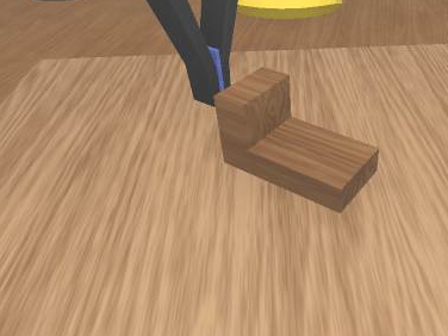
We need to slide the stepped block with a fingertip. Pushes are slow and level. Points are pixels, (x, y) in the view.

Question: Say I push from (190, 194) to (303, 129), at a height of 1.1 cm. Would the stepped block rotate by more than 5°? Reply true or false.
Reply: true
